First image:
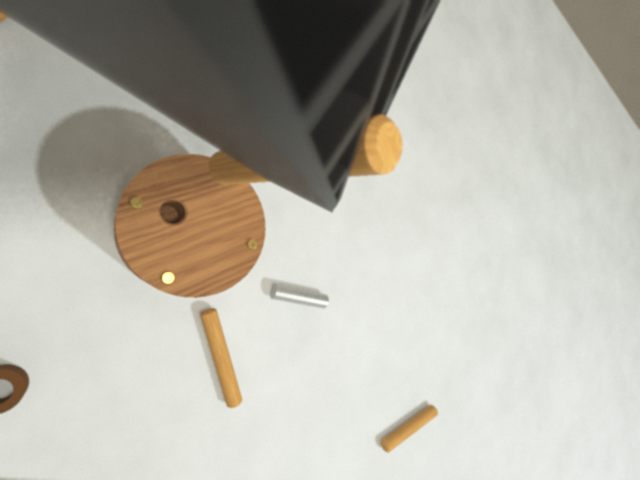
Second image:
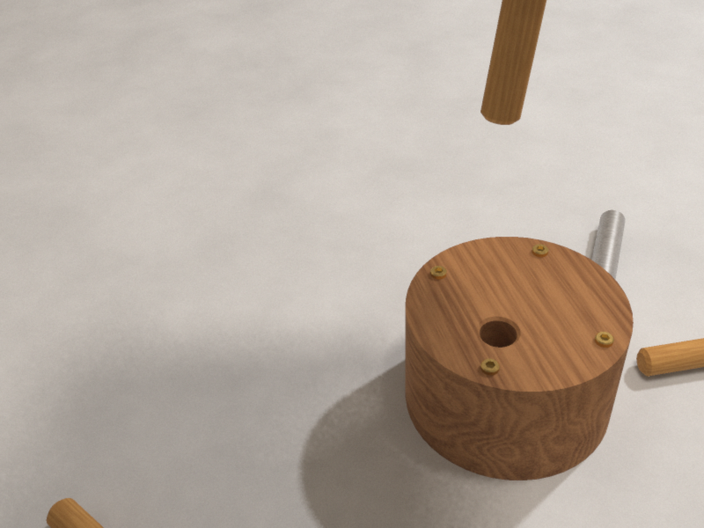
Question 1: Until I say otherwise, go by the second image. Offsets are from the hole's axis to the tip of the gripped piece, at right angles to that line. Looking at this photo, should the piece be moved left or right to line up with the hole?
It should be moved right.

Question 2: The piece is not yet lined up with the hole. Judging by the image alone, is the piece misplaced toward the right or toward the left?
Toward the left

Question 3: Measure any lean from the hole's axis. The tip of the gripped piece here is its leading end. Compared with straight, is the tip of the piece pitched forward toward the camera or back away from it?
The tip is pitched forward toward the camera.

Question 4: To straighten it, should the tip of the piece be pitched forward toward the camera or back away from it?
The tip should be pitched back away from the camera.

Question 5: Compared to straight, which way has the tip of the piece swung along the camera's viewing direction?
Toward the camera

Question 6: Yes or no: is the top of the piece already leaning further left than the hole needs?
no

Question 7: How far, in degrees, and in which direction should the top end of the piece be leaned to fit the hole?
6° to the left

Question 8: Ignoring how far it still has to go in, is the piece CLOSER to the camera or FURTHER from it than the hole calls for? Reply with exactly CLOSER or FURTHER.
FURTHER

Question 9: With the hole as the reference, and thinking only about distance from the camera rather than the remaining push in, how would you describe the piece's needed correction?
Closer to the camera

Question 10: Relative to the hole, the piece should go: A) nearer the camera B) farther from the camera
A
